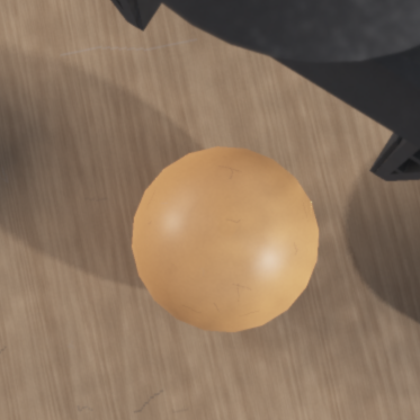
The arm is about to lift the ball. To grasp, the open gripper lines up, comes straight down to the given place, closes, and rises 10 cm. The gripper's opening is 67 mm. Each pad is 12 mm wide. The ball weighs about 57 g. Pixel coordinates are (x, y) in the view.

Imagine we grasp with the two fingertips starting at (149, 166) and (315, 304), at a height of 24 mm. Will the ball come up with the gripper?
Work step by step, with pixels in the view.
Way in: clear.
The fingers overlap it by 32 mm from their tips.
Width at the pads: 55 mm
Once gripped, the pads press on it head-on.
Weight: about 57 g
Center of mass: (225, 239), 3 mm horizontally from the middle of where it's gripped
The pads can hold that.
Answer: Yes.
